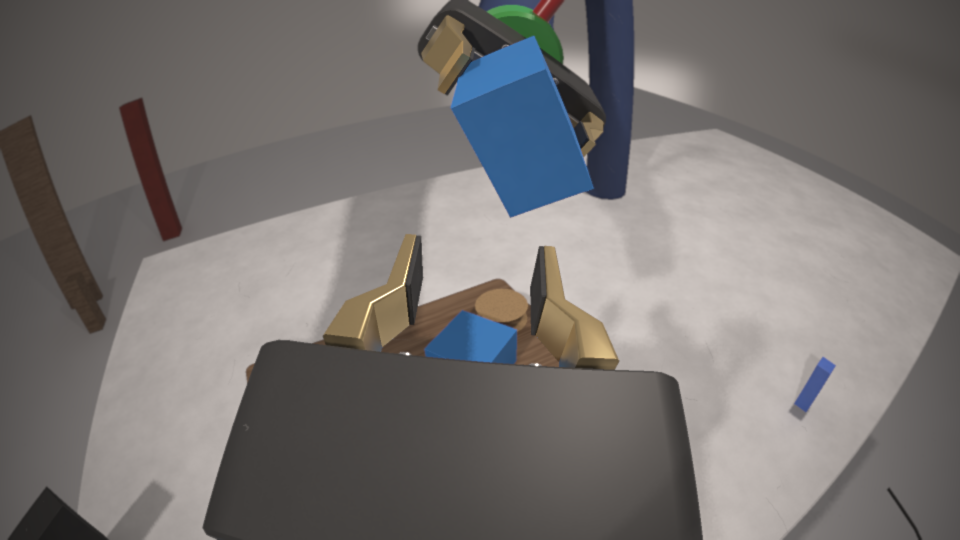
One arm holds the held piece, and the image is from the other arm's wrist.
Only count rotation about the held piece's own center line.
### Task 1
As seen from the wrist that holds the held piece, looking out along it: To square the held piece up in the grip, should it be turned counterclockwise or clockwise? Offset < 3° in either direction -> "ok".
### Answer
Clockwise
